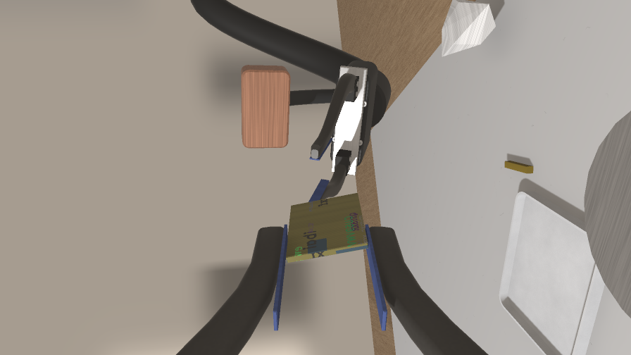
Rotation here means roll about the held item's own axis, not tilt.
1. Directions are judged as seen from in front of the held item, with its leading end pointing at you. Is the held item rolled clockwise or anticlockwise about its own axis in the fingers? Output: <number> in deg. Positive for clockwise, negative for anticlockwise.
12

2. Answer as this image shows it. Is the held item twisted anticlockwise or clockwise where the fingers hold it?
Anticlockwise

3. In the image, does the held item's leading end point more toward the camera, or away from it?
Away

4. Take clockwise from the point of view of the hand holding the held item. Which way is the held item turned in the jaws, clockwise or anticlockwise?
Anticlockwise
